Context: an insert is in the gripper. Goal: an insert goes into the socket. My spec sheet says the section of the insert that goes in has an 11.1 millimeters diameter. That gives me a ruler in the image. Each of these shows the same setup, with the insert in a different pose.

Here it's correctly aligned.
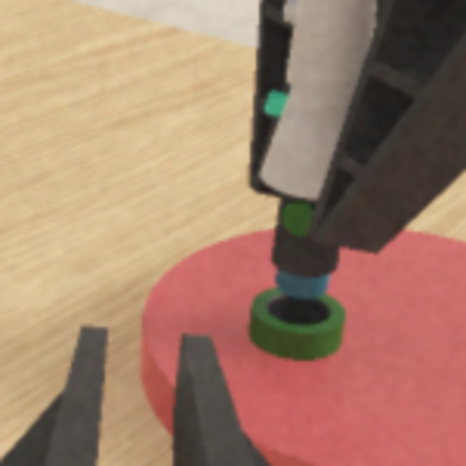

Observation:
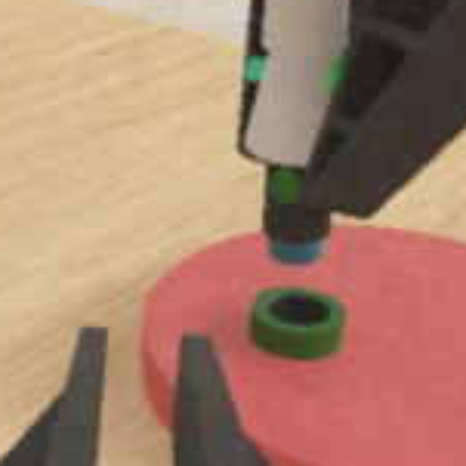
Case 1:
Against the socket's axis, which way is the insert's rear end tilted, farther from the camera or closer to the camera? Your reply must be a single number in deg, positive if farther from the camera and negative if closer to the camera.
-3
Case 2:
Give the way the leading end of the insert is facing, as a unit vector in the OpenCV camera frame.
[0.05, 0.85, 0.53]

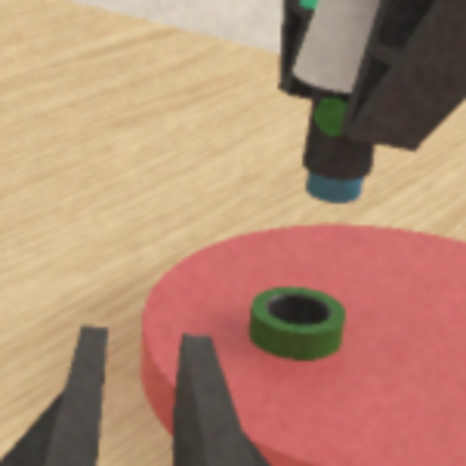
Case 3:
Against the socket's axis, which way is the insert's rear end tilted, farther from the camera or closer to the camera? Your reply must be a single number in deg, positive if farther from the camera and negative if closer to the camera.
0
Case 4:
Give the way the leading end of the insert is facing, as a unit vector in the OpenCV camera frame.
[-0.03, 0.87, 0.50]

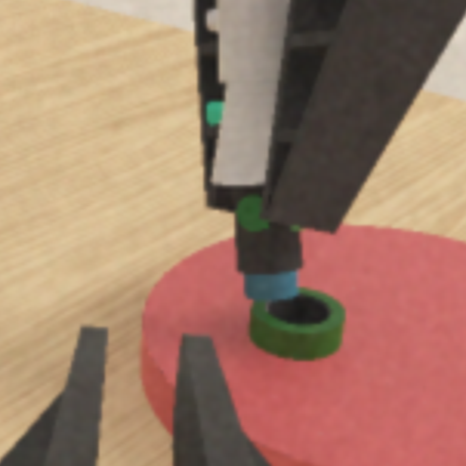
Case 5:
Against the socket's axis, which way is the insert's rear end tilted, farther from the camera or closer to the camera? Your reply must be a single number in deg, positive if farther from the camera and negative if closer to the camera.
16
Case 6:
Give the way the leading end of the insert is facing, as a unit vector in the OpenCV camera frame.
[0.09, 0.97, 0.21]

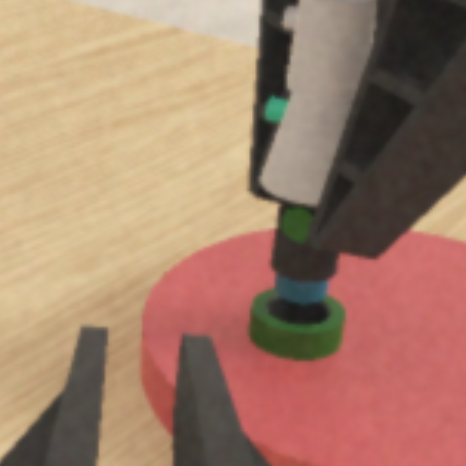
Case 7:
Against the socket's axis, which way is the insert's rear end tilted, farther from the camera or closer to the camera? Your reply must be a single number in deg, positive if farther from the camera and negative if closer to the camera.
0
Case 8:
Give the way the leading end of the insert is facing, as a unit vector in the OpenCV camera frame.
[-0.03, 0.87, 0.49]
